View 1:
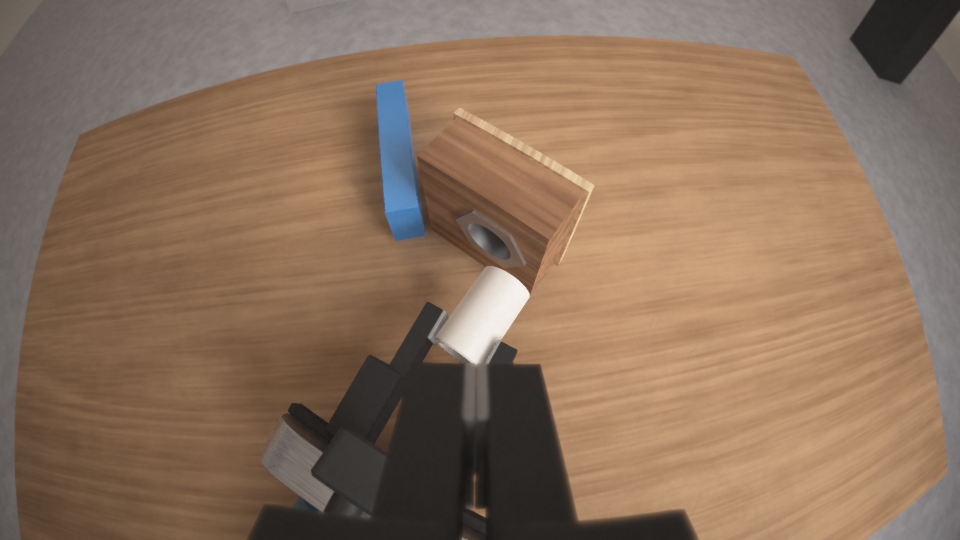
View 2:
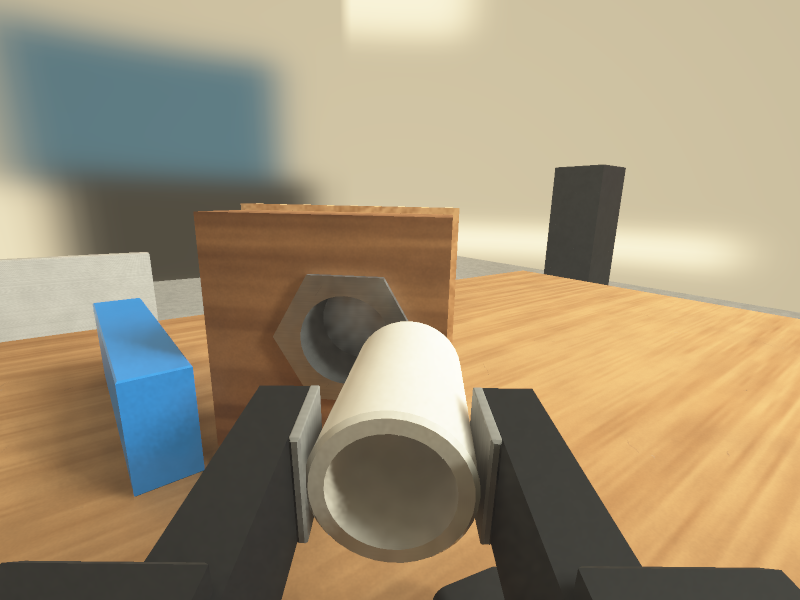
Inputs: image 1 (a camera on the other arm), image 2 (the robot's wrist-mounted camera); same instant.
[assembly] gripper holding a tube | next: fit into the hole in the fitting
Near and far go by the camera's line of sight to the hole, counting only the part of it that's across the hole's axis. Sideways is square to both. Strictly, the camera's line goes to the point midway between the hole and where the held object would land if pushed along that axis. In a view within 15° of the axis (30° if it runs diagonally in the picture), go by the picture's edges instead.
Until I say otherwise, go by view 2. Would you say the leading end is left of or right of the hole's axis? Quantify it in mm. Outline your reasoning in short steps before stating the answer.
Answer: Leading end at (408, 371), hole at (344, 341)
Gap along the axis ≈ 13.1 mm
Pushed straight in, it lands at (412, 353)
Its miss has a component of 66.1 px right
Scale that way ≈ 3.15 px/mm
Offset = 66.1 / 3.15 = 21.0 mm
Answer: 21.0 mm right
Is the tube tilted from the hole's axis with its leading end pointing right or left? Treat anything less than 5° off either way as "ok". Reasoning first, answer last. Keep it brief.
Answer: Leading end at (408, 371)
30 mm back along its center line: (399, 430)
If it were straight, that would be at (392, 430)
The difference has a component of 6.3 px right
At about 4.8 px/mm, that's 6.3 / 4.8 = 1.3 mm
Its tail end leans asin(1.3 / 30) = 2° that way, so its leading end points left
Answer: ok
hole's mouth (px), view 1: (489, 242)
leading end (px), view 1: (506, 283)
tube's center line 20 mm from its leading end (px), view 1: (486, 312)
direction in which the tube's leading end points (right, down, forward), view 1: [0.56, -0.77, 0.32]
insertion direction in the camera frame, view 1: [0.60, -0.74, 0.31]
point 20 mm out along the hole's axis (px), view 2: (325, 366)
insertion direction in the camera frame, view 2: [0.13, -0.24, 0.96]
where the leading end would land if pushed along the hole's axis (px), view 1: (520, 265)
